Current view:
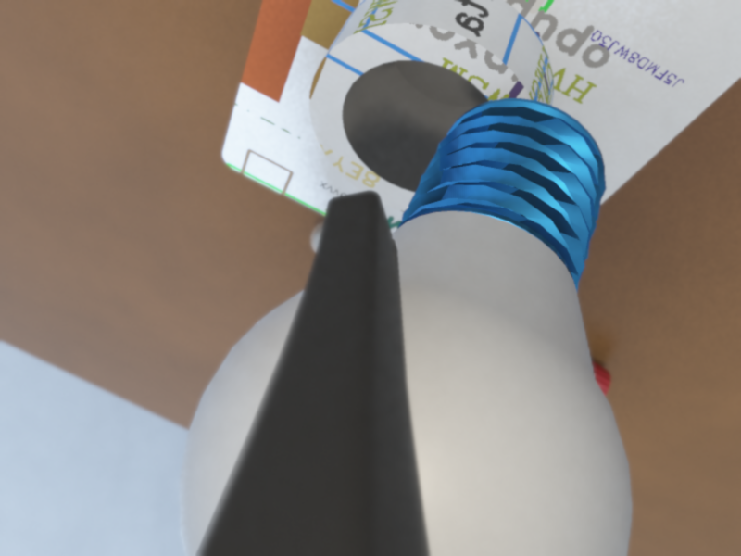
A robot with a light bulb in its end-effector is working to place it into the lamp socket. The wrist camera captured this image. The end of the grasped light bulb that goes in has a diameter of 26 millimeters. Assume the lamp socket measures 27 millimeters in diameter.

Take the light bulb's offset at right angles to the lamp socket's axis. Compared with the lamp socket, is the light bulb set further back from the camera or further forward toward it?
Further forward
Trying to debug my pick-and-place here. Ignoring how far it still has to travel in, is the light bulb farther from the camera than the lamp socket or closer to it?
Closer
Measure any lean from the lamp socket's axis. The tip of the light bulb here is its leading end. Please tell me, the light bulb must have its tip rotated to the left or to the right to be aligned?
To the left.
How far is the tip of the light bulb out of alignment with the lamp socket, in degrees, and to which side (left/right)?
4 degrees, right
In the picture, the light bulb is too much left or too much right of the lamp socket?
Too much right
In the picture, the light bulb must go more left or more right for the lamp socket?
More left
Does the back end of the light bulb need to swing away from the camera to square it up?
Yes
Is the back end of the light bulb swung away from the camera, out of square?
No
